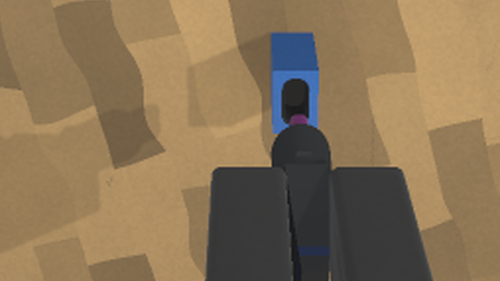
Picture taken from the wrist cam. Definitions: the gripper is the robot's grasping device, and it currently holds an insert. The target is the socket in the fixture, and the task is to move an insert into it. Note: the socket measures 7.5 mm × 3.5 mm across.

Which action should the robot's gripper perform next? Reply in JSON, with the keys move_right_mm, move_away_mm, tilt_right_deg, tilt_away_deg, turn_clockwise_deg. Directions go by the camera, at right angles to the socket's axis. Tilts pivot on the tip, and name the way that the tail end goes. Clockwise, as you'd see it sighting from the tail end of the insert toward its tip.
{"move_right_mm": 0.0, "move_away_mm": 0.0, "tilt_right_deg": 0, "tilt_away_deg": 0, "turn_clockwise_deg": 0}

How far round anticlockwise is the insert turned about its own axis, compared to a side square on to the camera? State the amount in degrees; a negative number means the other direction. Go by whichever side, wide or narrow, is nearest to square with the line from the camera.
-6

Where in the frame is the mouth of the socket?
[295, 102]

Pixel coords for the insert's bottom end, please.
[298, 133]

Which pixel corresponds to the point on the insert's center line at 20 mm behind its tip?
[306, 211]

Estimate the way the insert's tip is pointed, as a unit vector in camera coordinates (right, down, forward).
[0.00, -0.29, 0.96]

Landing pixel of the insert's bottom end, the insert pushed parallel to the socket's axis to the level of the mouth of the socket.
[295, 102]
